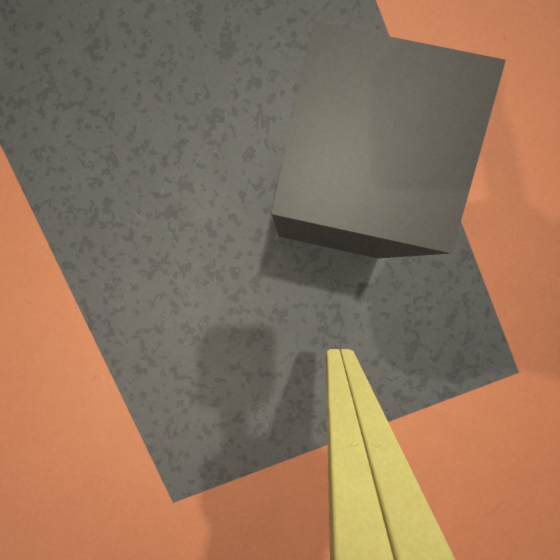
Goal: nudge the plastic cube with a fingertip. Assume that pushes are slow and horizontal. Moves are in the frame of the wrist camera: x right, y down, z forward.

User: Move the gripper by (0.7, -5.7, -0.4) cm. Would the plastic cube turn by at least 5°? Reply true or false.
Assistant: false

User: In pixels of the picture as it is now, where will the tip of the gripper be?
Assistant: (359, 208)

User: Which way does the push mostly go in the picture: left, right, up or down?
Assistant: up
